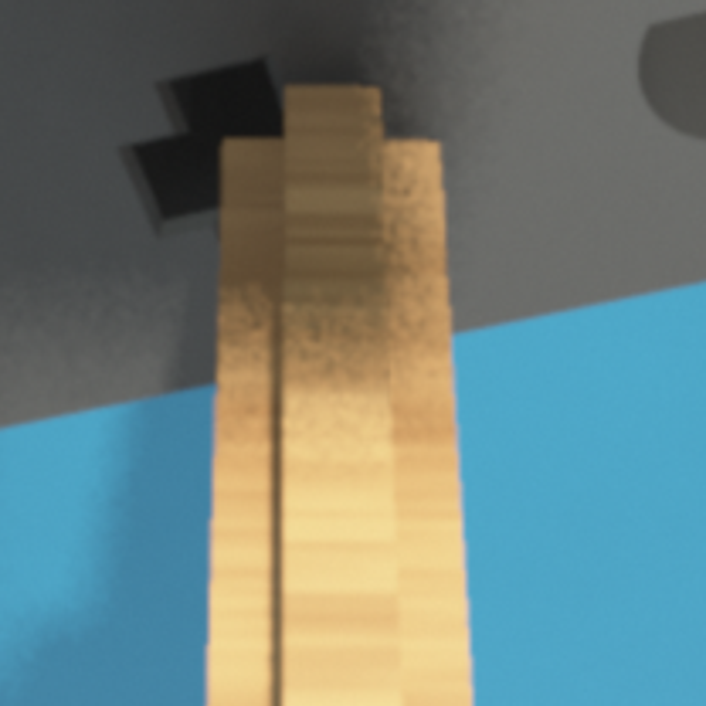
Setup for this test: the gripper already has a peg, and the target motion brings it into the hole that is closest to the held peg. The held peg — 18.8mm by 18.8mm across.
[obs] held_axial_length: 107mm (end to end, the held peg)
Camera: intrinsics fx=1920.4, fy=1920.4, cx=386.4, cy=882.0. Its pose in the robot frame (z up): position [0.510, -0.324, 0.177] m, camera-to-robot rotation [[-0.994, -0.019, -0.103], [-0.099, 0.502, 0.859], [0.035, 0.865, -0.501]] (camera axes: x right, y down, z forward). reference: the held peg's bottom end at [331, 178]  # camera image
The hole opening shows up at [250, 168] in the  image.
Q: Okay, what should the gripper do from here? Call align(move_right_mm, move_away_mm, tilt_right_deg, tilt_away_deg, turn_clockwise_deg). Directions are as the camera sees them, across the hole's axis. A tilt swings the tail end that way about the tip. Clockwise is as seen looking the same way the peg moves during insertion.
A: align(-7.2, 0.1, 1, 0, -16)
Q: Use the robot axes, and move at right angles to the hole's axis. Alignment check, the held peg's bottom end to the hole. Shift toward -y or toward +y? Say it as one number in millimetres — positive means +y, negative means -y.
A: 0.5
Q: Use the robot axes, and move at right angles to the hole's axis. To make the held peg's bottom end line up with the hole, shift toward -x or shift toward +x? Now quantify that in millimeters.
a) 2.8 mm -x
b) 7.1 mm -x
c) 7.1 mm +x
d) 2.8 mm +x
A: c
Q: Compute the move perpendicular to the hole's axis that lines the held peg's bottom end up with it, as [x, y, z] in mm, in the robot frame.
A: [7.1, 0.5, 0.0]
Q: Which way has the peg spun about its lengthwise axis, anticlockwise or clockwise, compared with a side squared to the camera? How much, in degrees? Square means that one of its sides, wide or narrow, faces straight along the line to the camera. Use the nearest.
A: 1 degree clockwise
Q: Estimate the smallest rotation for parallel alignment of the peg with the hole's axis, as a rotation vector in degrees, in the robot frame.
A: [0, -1, 0]
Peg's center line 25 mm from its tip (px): [334, 383]
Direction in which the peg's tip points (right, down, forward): [-0.02, -0.86, 0.51]
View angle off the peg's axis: 39 degrees
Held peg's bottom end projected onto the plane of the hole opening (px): [330, 167]
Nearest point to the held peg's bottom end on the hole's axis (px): [250, 178]
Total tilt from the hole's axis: 1 degree
